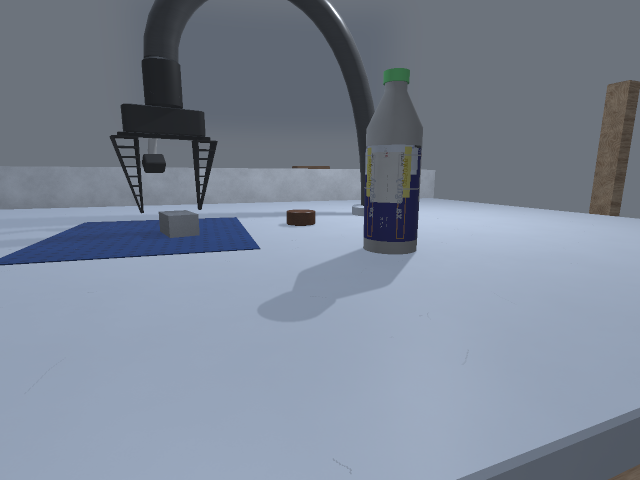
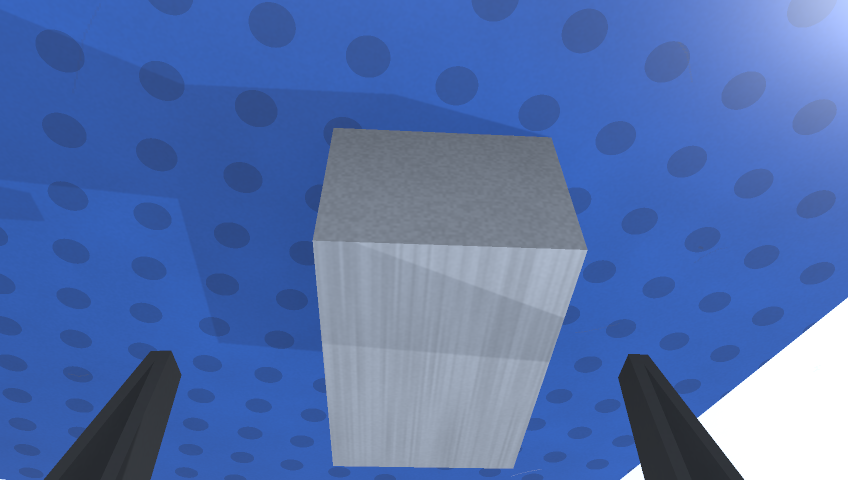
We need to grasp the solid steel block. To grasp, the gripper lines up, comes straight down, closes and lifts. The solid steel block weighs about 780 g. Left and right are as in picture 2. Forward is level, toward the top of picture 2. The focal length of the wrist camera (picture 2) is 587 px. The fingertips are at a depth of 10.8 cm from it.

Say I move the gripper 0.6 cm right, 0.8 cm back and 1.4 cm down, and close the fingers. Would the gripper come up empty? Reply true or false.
false

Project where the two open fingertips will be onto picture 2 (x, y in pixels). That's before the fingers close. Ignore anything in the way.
[236, 329] and [626, 333]

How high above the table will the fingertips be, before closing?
2.1 cm
